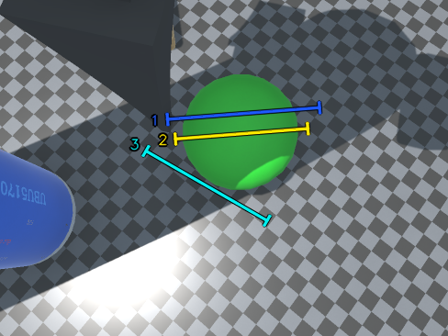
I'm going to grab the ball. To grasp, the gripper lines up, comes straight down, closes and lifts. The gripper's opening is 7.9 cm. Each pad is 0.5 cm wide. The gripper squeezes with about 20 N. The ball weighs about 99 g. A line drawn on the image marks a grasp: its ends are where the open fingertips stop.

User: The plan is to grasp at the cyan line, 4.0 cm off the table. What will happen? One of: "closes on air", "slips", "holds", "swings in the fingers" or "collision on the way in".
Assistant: closes on air
